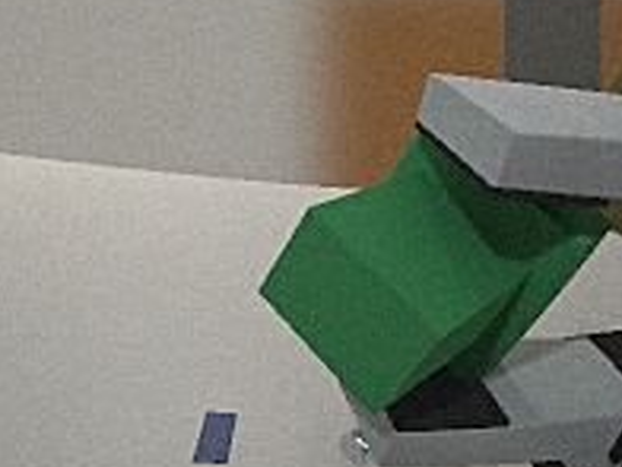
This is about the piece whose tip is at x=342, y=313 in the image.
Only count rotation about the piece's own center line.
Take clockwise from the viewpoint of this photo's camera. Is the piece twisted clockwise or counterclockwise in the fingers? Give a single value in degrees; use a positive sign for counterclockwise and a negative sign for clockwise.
-16
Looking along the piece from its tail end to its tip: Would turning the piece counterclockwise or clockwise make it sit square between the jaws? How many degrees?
clockwise, 16°
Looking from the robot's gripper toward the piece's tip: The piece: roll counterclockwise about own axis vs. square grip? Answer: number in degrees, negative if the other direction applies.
16
